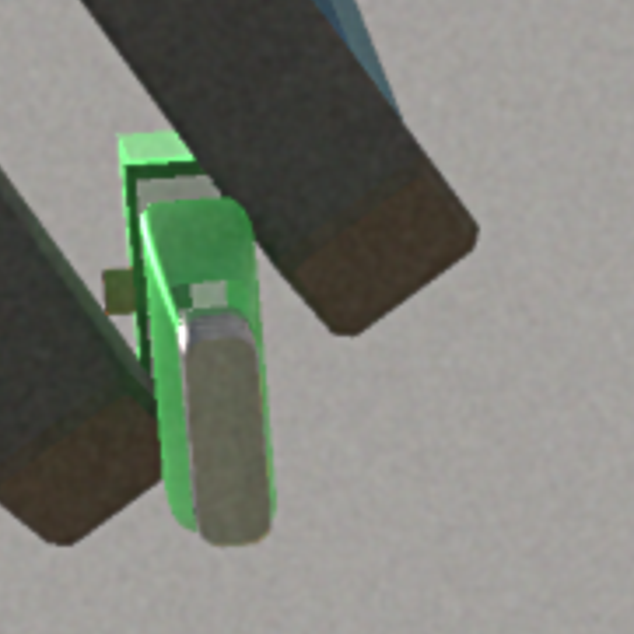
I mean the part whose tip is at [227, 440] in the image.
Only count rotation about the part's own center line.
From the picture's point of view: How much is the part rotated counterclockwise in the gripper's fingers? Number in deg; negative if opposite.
-31.9

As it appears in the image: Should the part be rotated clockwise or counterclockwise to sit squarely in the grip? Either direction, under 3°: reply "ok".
Counterclockwise

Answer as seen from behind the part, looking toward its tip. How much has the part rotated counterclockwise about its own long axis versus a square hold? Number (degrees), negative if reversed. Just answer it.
31.9

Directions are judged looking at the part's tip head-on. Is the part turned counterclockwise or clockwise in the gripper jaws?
Clockwise
